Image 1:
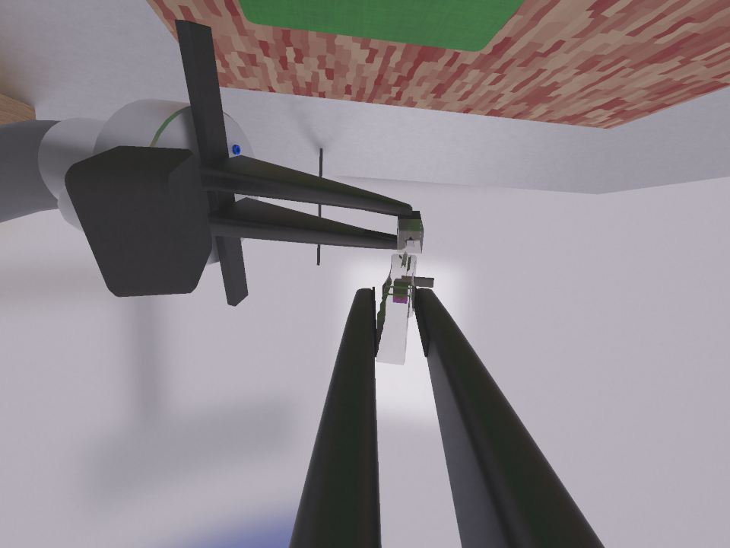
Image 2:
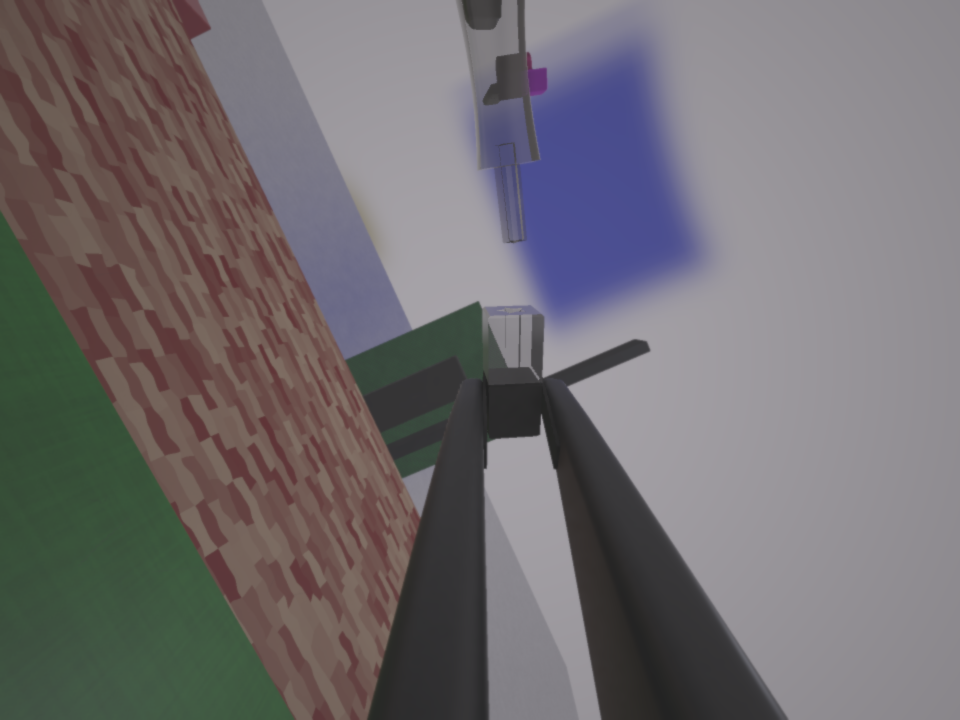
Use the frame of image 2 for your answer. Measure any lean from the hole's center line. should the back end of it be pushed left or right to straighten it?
right
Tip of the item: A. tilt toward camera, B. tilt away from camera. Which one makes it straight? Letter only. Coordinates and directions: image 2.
A
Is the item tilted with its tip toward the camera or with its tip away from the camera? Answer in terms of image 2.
It's tilted 7° with its tip away from the camera.
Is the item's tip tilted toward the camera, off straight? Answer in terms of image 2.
No.
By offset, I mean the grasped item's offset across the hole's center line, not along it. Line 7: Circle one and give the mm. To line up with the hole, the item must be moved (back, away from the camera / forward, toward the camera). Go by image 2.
Back, away from the camera, 2.3 mm
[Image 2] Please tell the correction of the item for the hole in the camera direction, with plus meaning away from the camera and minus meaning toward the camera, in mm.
+2.3 mm
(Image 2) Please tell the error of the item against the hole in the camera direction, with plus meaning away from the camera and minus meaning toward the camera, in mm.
-2.3 mm
